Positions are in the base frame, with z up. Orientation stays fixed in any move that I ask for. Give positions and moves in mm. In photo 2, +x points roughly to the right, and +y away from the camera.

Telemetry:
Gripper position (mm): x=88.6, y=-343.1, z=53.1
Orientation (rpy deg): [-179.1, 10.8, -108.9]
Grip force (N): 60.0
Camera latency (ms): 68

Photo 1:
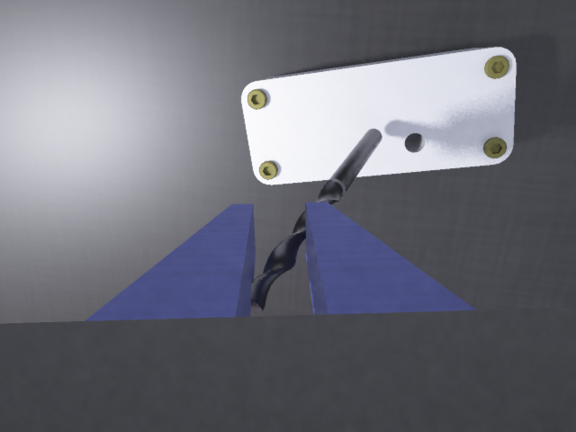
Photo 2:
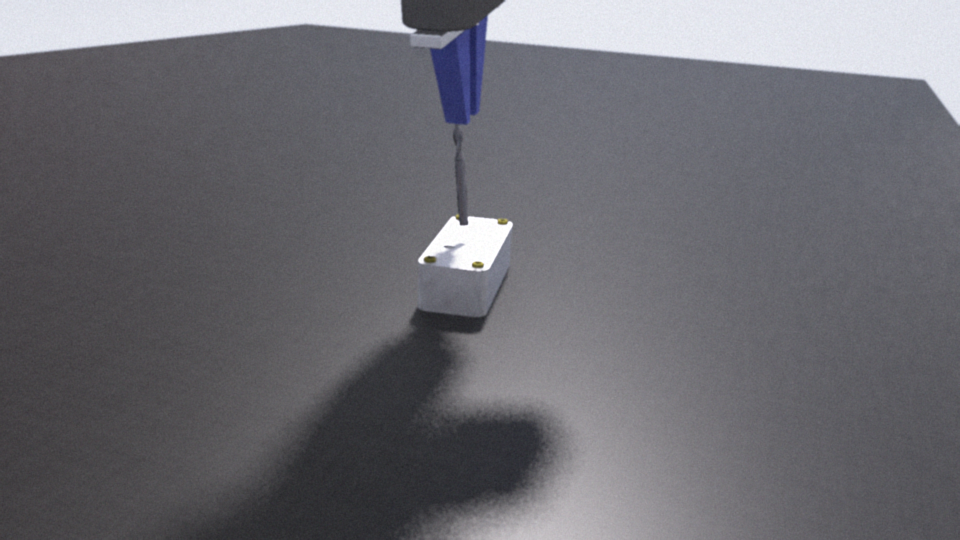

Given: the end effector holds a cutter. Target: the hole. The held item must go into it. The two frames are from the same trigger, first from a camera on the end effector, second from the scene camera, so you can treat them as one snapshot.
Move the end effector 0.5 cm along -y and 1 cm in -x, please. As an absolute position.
x=78.6, y=-348.1, z=53.1
